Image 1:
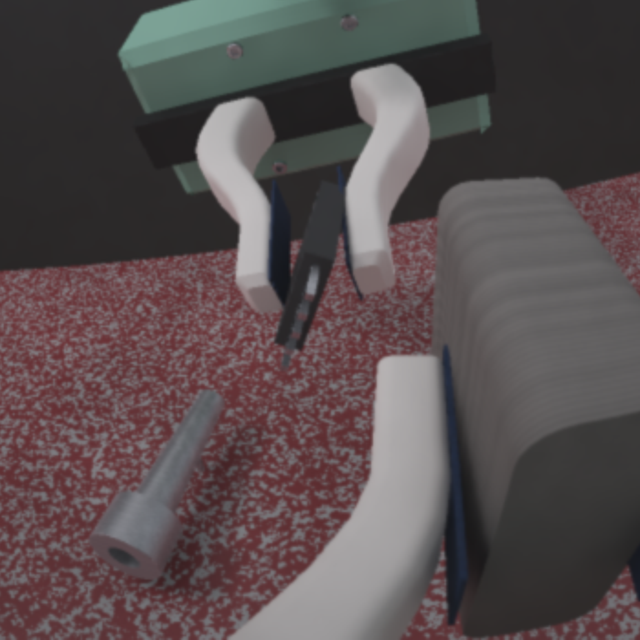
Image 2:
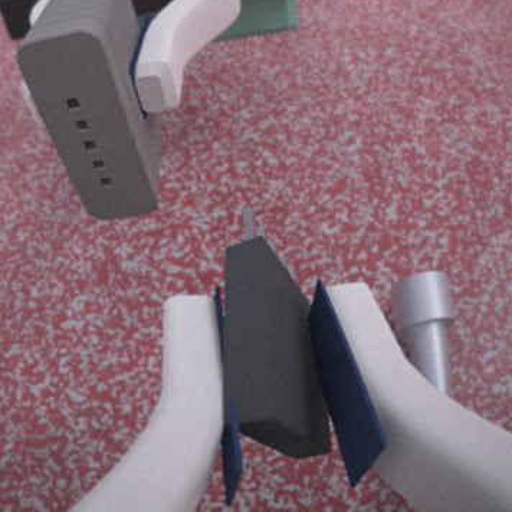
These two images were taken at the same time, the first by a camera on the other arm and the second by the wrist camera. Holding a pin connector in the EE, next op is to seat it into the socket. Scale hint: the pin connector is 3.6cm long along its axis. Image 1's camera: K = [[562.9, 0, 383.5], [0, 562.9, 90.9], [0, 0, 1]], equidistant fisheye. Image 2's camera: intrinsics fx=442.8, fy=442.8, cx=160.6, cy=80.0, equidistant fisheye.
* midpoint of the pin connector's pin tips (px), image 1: (295, 335)
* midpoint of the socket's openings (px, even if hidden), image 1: (494, 326)
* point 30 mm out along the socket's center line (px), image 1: (458, 224)
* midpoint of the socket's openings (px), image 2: (90, 146)
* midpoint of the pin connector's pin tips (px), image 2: (272, 244)
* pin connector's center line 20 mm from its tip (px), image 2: (280, 342)
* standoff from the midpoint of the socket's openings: 17.8 mm
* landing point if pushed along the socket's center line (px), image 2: (257, 176)
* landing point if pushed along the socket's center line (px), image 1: (288, 406)
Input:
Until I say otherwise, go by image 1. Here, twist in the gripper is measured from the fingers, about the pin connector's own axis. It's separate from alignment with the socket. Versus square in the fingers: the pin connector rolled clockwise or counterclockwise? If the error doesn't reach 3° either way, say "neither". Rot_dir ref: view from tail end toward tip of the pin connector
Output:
counterclockwise
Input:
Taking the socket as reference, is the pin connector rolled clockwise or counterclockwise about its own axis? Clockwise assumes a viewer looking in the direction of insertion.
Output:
counterclockwise
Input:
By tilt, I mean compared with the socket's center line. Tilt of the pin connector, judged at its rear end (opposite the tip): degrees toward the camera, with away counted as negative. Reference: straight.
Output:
2°
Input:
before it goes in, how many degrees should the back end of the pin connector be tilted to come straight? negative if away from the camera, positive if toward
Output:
-2°
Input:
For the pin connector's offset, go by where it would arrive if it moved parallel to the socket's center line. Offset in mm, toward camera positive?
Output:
-13.8 mm
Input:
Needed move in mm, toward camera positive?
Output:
13.8 mm
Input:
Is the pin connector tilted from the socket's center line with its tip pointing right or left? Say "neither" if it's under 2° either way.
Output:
left
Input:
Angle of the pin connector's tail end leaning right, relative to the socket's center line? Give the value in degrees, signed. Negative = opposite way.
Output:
5
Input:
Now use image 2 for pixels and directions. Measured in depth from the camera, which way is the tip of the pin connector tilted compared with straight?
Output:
Away from the camera
